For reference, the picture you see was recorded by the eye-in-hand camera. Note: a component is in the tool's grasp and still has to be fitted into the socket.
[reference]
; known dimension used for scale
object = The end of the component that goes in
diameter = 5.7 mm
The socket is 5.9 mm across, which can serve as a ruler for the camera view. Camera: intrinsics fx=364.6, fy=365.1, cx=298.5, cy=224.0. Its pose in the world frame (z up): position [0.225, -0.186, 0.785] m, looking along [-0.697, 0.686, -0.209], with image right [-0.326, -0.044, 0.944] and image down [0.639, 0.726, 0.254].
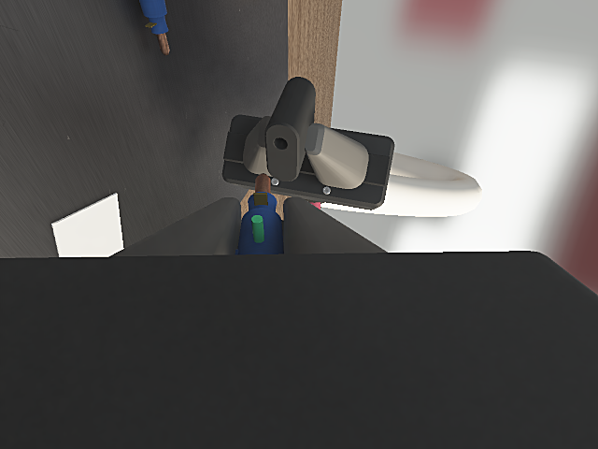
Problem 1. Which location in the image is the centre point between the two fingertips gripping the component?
(262, 215)
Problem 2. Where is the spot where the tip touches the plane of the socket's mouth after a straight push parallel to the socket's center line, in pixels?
(277, 142)
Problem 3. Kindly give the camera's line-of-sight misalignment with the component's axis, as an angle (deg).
39°
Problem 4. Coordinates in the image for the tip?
(263, 176)
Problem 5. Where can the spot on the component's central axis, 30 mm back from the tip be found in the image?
(261, 234)
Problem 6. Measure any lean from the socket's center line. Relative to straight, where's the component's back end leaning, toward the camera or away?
It's leaning toward the camera.
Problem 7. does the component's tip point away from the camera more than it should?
yes
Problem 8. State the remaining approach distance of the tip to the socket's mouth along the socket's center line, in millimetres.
21 mm
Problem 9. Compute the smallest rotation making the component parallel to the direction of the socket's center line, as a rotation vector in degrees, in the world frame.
[-3, 15, 4]
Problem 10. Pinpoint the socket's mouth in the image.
(280, 143)
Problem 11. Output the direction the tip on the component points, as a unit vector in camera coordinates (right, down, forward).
[-0.05, -0.73, 0.69]
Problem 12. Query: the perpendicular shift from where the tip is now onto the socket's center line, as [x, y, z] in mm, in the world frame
[-0.3, 0.6, 1.4]
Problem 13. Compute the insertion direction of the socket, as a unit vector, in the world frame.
[-0.98, -0.14, -0.12]
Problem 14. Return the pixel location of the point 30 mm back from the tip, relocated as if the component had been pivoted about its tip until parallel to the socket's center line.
(238, 236)
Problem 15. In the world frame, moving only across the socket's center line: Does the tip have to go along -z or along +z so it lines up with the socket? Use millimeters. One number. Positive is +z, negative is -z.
+1
